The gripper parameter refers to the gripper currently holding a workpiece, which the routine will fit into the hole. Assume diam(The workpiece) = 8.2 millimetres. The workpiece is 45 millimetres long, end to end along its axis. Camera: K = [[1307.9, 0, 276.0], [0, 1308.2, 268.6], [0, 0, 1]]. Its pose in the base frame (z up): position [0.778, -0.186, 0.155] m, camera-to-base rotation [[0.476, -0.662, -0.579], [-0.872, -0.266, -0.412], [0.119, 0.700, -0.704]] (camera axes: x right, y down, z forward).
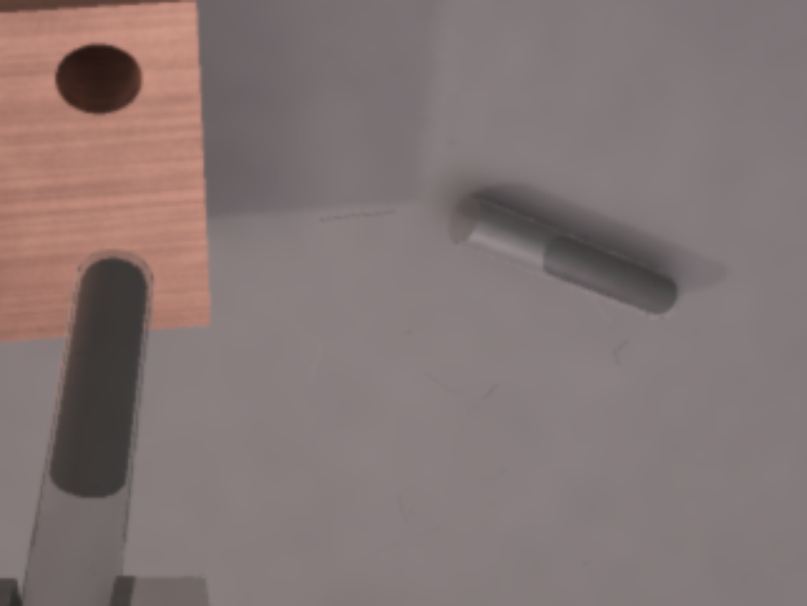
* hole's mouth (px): [99, 79]
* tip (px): [115, 274]
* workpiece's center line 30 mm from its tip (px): [82, 514]
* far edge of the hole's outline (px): [100, 114]
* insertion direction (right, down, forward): [-0.12, -0.70, 0.70]
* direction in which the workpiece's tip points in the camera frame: [0.01, -0.71, 0.71]
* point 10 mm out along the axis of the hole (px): [101, 131]
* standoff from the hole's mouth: 32.9 mm
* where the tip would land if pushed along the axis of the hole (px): [107, 85]
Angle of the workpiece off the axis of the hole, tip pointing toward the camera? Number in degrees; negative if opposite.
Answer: 1
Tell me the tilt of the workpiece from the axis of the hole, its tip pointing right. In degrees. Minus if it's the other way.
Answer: 7
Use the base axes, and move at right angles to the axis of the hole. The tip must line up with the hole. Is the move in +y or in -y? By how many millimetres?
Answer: +y, 1.2 mm
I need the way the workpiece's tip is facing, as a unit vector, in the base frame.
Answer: [0.06, -0.11, -0.99]
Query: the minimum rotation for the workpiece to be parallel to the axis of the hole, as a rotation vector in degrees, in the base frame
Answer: [6, 4, 0]
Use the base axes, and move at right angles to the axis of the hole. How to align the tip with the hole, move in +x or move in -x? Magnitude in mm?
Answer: +x, 0.4 mm
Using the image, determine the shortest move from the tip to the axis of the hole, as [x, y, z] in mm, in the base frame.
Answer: [0.4, 1.2, 0.0]
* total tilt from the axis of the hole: 7°
